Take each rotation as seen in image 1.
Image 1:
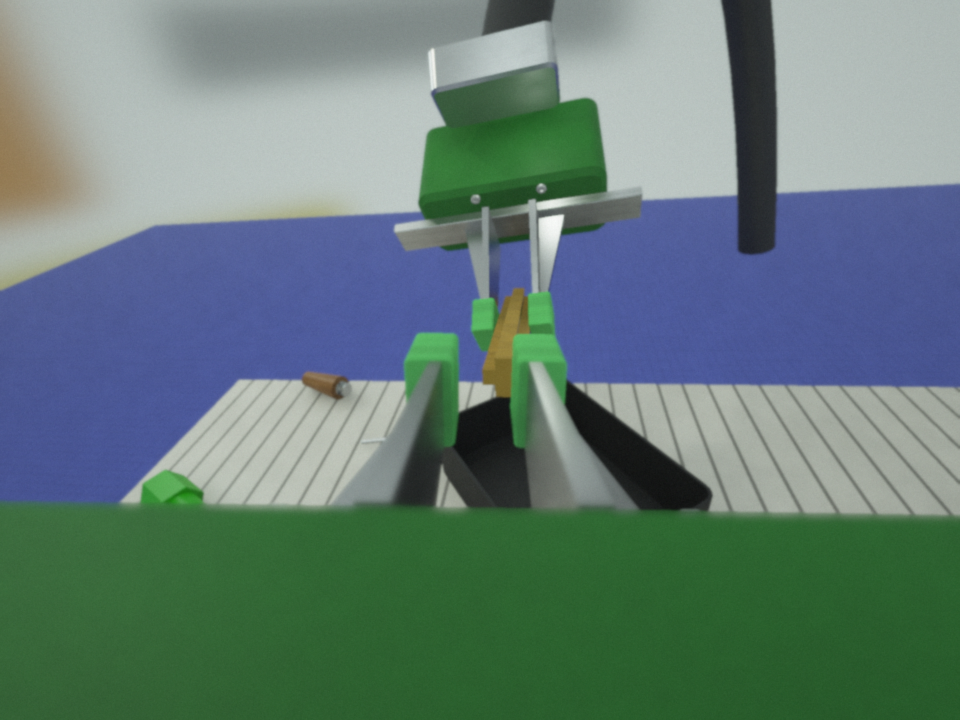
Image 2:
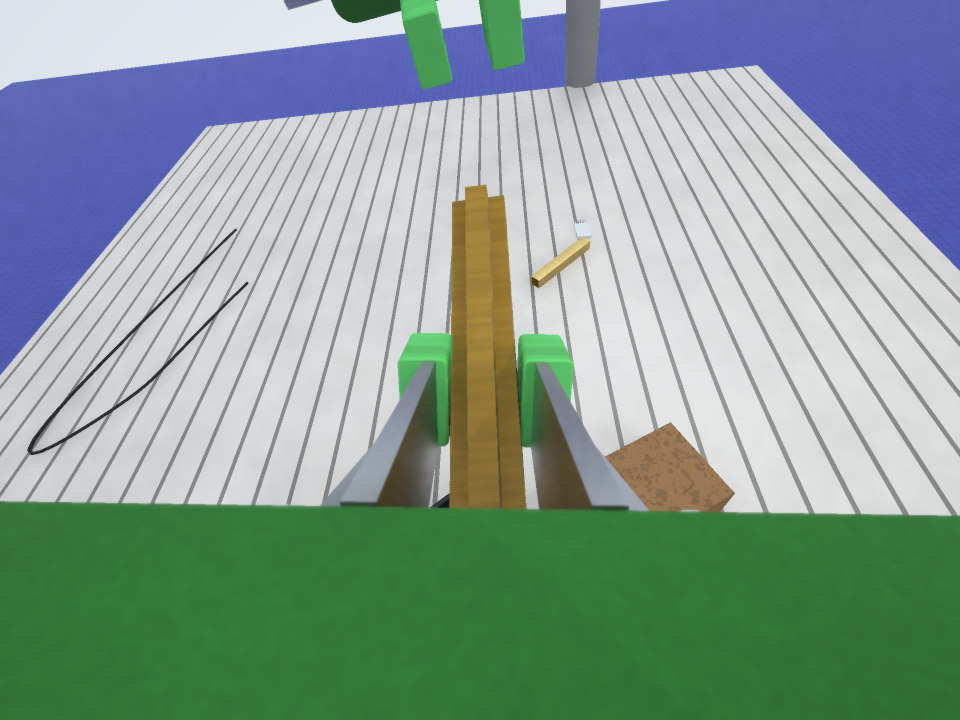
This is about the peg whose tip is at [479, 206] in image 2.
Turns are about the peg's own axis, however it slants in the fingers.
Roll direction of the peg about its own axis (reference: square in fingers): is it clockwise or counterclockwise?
Clockwise

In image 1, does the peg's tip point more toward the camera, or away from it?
Toward

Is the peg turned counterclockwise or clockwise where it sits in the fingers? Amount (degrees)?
7.6° clockwise
